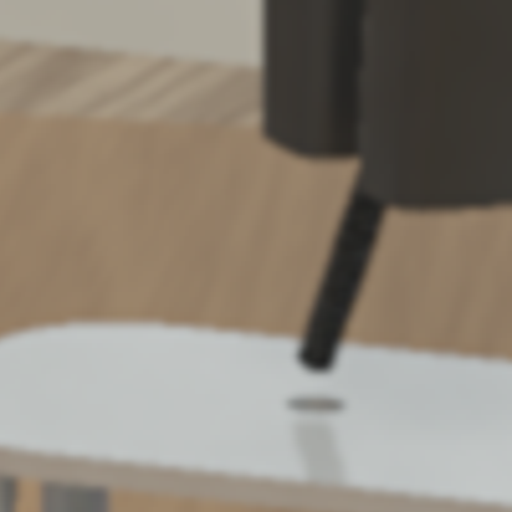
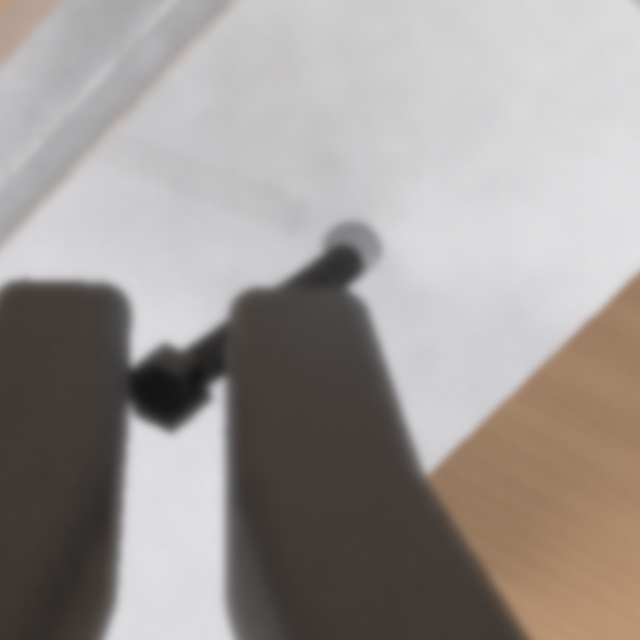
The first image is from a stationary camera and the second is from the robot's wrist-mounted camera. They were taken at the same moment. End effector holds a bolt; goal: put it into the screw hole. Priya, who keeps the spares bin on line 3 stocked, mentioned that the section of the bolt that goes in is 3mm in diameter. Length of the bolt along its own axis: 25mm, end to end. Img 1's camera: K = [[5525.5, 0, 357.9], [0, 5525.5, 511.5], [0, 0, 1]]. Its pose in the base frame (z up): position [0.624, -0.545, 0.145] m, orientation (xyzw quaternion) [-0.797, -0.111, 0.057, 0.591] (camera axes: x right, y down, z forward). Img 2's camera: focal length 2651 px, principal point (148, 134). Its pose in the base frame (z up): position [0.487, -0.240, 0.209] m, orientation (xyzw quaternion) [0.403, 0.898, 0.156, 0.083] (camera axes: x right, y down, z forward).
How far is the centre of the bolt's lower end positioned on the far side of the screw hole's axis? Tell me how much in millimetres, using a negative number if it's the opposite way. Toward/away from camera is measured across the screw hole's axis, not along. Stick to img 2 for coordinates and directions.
-0.5

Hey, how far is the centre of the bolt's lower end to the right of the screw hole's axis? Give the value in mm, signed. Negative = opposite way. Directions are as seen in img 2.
-0.4

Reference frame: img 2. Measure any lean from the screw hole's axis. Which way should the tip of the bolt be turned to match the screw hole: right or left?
Left

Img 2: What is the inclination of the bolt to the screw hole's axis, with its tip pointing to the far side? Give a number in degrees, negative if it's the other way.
6
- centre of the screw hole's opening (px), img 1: (315, 404)
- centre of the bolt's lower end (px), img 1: (315, 360)
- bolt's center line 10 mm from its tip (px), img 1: (349, 257)
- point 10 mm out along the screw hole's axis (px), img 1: (320, 266)
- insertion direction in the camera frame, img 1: [-0.04, 0.95, 0.29]
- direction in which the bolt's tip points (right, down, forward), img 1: [-0.24, 0.69, 0.68]
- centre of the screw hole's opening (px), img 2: (351, 249)
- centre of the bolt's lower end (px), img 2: (347, 262)
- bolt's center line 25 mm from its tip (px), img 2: (160, 393)
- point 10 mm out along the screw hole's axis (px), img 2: (358, 307)
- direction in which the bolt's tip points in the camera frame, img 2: [0.51, -0.28, 0.81]
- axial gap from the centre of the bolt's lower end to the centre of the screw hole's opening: 3.4 mm
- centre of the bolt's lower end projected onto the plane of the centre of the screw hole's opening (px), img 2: (344, 243)
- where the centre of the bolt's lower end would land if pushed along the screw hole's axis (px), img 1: (313, 407)

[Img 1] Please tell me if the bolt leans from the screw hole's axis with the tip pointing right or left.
left
